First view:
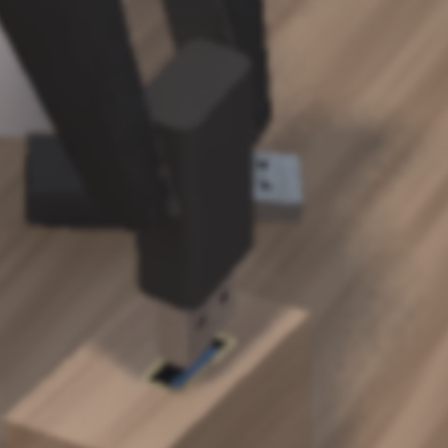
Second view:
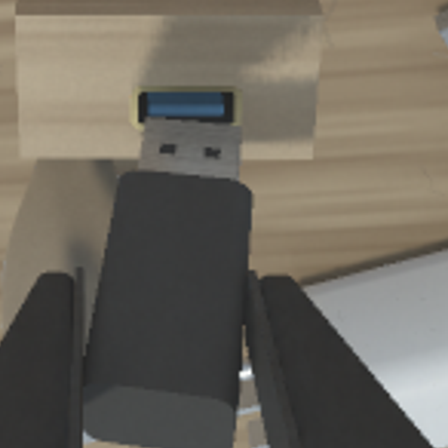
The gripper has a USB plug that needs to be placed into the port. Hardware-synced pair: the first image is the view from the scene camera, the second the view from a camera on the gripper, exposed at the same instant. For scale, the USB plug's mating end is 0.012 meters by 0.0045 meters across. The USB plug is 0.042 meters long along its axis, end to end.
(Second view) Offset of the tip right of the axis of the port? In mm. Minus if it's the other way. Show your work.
Tip at [193, 134], port at [186, 108]
Gap along the axis ≈ 3.9 mm
Pushed straight in, it lands at [191, 116]
Its miss has a component of 4.2 px right
Scale that way ≈ 7.85 px/mm
Offset = 4.2 / 7.85 = 0.5 mm
Final answer: +0.5
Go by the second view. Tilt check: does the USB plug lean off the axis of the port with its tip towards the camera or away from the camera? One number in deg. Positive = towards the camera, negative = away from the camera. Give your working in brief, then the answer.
Tip at [193, 134]
30 mm back along its center line: [169, 321]
If it were straight, that would be at [213, 298]
The difference has a component of 23.0 px away from the camera
At about 7.46 px/mm, that's 23.0 / 7.46 = 3.1 mm
Its rear end leans asin(3.1 / 30) = 6° that way, so its tip points towards the camera
Final answer: +6
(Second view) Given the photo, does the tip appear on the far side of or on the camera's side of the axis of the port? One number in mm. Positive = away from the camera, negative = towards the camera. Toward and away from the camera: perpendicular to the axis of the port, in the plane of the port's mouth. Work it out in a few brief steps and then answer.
The second view: tip at [193, 134], port at [186, 108]
The first view: tip at [198, 335], port at [188, 361]
Let g be the gap along the axis, d the offset away from the second view's camera, and s the offset to the right in the second view
s ≈ 0.5 mm
In the second view it looks 3.3 mm out along the axis: 0.55 g + 0.84 d = 3.3
In the first view it looks 3.2 mm out along the axis: 0.82 g - 0.26 d + 0.51 s = 3.2
Solving: g = 4.0 mm, d = 1.3 mm
Final answer: +1.3
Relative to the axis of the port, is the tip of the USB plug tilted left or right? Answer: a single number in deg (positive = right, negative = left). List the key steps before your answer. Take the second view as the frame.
Tip at [193, 134]
30 mm back along its center line: [169, 321]
If it were straight, that would be at [213, 298]
The difference has a component of 46.6 px left
At about 9.56 px/mm, that's 46.6 / 9.56 = 4.9 mm
Its rear end leans asin(4.9 / 30) = 9° that way, so its tip points right
Final answer: +9
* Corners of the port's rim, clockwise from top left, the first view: [145, 380], [197, 331], [230, 341], [178, 390]
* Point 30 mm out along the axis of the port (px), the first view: [176, 159]
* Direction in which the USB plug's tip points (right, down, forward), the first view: [0.13, 0.68, 0.73]
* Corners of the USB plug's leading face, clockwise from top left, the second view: [146, 115], [242, 124], [241, 152], [145, 142]
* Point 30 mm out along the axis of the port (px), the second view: [204, 263]
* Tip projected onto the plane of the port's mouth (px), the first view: [199, 360]
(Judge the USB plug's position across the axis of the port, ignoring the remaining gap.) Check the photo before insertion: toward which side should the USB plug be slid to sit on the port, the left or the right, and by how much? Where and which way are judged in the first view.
The left, 1.4 mm
